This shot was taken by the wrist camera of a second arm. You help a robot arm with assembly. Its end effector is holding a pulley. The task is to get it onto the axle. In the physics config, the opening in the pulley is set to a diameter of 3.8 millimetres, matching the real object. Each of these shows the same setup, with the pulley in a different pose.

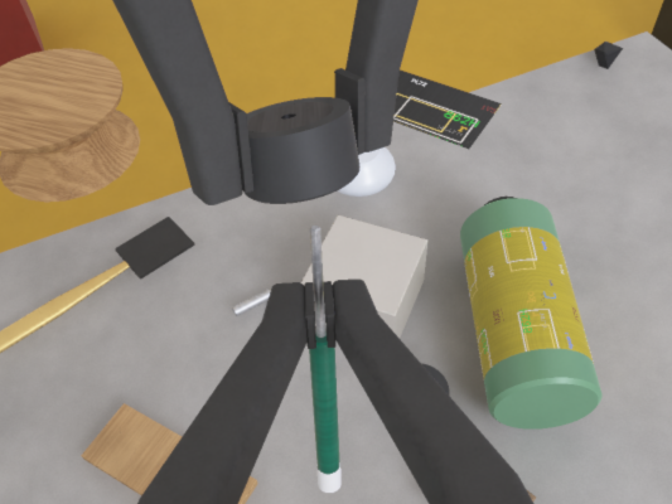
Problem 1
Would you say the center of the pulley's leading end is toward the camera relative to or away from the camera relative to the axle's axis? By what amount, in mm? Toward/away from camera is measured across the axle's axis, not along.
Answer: Toward, 1.7 mm
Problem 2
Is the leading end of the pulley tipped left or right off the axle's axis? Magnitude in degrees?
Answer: Right, 8°

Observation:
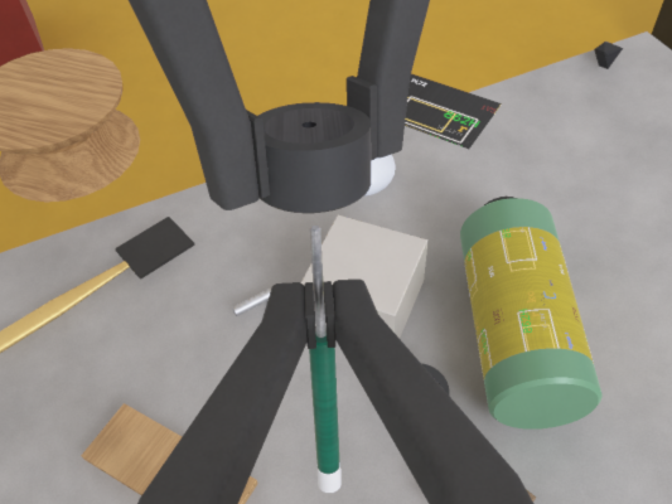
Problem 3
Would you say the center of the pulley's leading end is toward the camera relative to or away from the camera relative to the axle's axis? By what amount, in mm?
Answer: 0.0 mm
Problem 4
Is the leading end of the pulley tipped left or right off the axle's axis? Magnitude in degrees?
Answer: 0°

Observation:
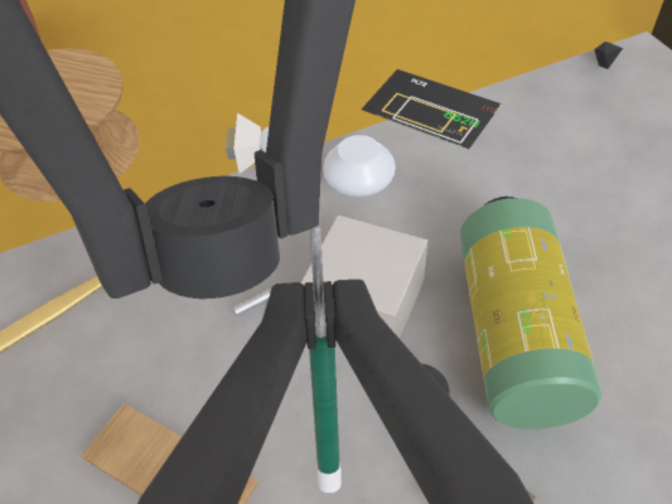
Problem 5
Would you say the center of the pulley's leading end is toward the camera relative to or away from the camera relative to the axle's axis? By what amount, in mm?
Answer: Toward, 17.6 mm
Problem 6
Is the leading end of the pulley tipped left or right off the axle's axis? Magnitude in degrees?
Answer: Right, 1°

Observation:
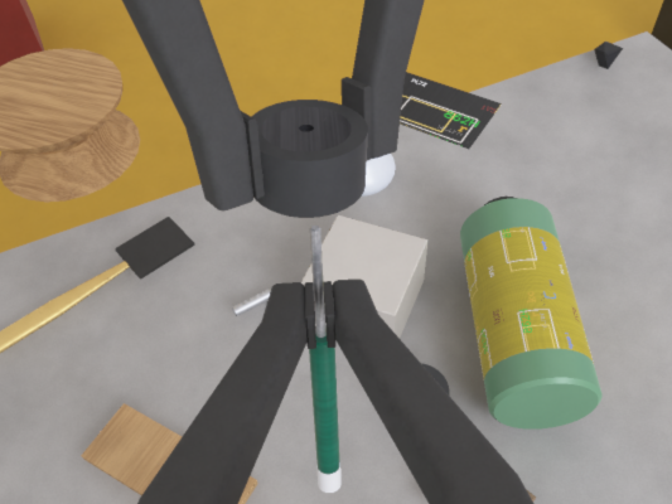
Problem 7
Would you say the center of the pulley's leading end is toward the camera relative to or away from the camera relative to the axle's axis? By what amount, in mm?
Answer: Away, 1.8 mm
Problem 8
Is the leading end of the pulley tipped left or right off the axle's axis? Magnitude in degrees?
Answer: Left, 2°

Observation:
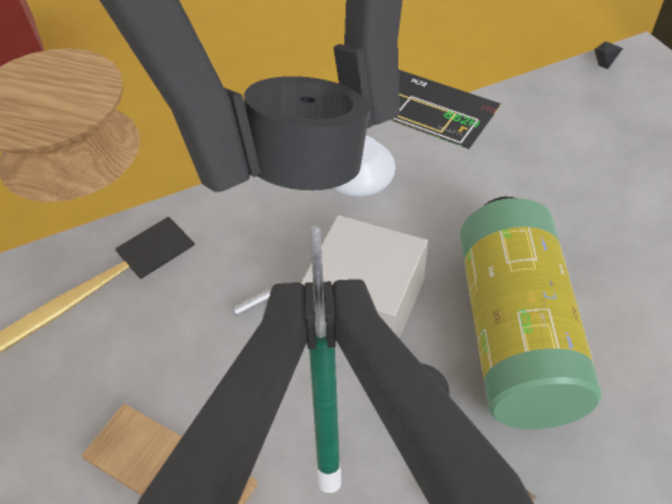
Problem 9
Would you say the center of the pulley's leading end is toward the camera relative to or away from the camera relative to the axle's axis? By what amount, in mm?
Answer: Away, 0.8 mm
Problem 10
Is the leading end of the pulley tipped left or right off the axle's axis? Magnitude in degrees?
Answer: Left, 8°

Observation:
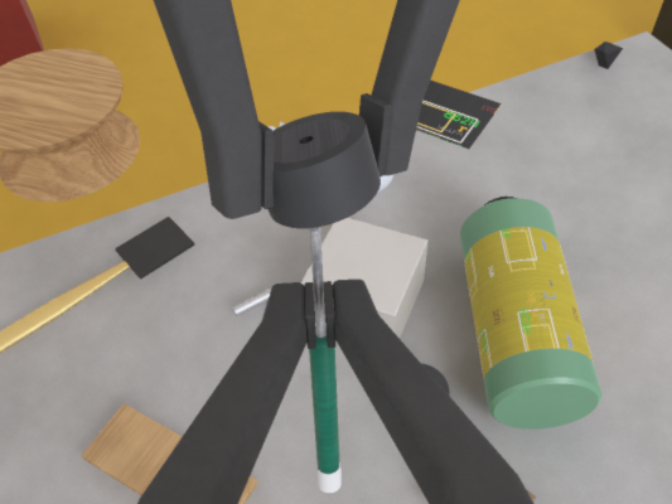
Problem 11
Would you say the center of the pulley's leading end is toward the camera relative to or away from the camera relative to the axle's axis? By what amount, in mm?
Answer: Toward, 0.3 mm
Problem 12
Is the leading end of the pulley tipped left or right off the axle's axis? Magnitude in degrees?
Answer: Right, 14°

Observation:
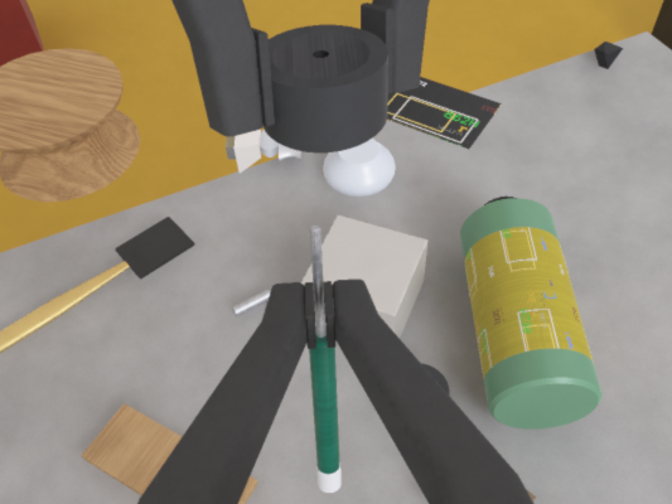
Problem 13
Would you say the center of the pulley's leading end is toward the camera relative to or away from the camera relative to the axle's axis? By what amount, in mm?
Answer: Toward, 1.0 mm
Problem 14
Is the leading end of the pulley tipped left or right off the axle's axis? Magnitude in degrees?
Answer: Right, 1°

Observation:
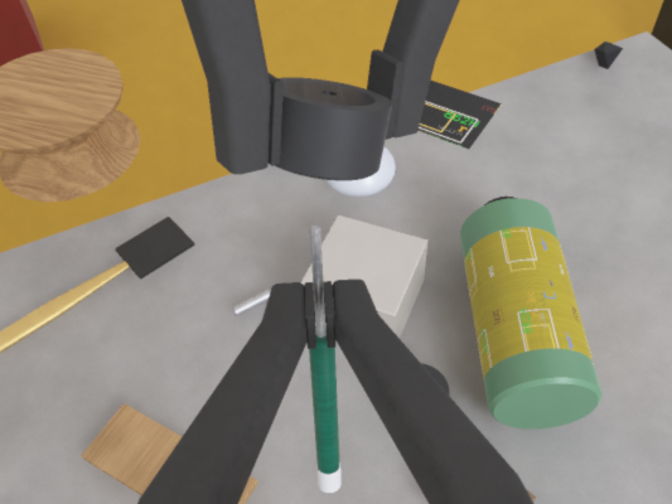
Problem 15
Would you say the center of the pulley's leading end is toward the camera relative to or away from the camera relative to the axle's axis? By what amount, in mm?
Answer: Toward, 2.3 mm
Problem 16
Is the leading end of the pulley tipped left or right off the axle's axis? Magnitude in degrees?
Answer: Left, 11°
